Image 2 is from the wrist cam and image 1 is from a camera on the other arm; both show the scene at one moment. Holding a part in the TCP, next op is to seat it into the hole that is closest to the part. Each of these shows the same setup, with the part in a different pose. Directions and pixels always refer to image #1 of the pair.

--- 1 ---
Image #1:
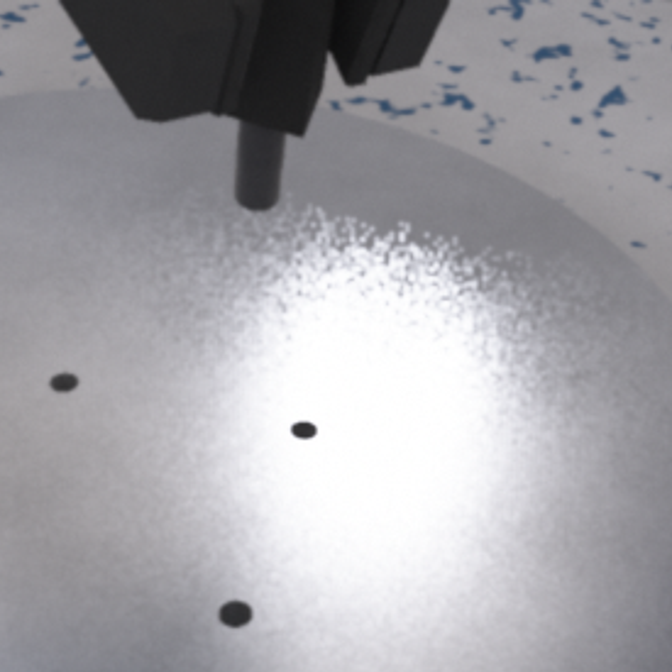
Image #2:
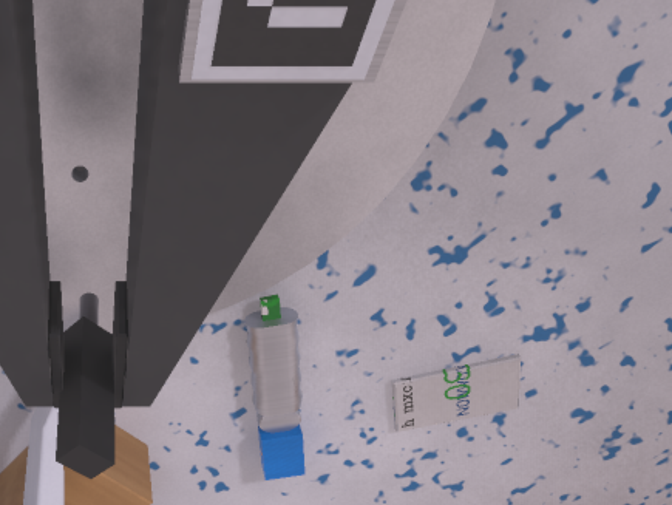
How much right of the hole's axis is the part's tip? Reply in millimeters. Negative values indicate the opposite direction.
+3.0
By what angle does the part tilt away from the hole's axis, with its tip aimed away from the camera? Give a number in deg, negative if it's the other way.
+12
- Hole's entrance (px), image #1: (235, 613)
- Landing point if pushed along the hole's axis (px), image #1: (259, 620)
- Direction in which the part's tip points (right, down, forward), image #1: [-0.12, 0.44, 0.89]

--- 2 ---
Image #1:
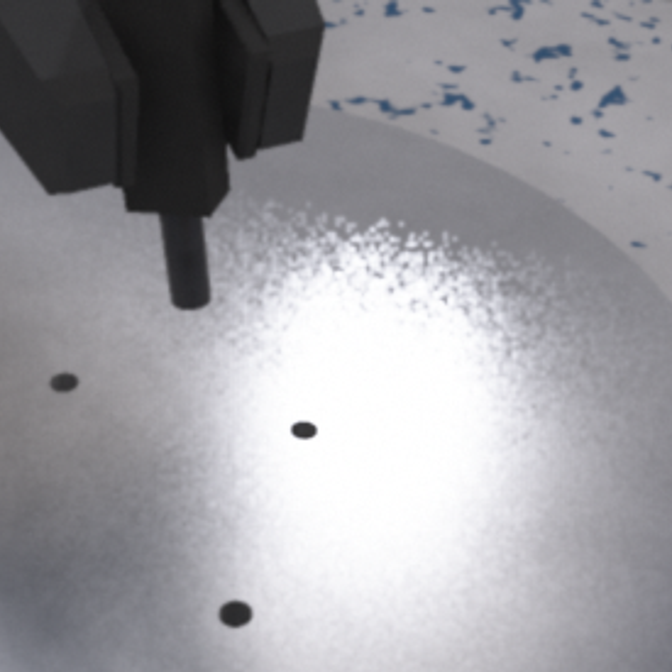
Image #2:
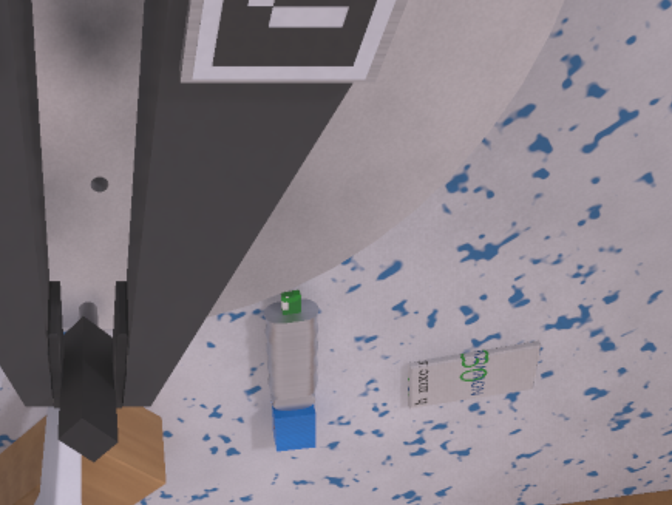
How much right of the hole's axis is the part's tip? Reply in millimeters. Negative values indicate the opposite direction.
-3.1
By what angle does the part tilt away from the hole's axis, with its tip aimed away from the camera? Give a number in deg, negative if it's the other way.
-9
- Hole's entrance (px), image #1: (235, 613)
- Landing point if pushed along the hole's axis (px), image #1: (210, 609)
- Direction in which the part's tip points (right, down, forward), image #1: [0.03, 0.73, 0.69]

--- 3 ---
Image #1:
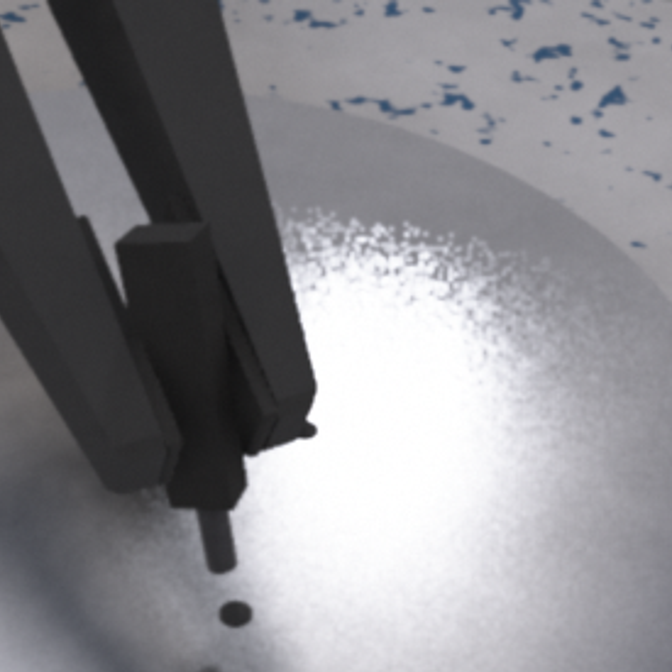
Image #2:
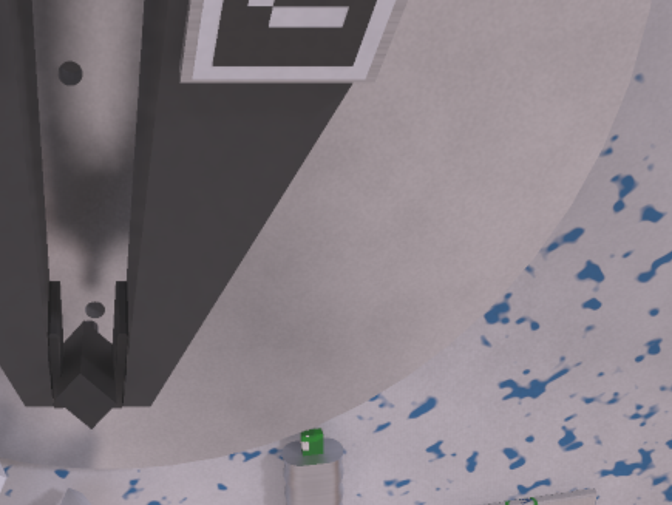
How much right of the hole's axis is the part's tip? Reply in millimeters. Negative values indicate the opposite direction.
-1.4
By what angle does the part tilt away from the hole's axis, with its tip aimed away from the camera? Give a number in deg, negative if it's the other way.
-17
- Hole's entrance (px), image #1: (235, 613)
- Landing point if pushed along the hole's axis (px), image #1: (224, 609)
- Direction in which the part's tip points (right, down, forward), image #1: [0.10, 0.81, 0.58]
